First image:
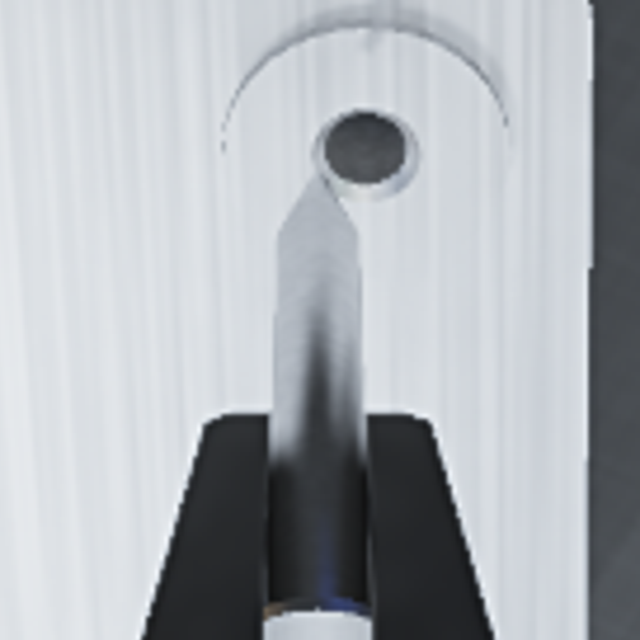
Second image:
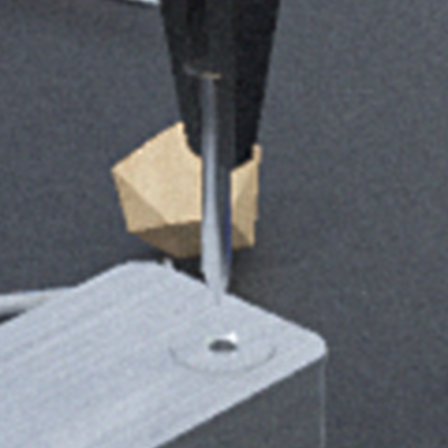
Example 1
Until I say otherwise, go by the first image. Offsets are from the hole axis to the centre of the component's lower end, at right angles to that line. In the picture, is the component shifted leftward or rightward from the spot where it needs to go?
It's shifted leftward.
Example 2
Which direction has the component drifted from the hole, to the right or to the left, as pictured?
It has drifted to the left.
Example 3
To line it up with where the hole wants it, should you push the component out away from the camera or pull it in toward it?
Push out
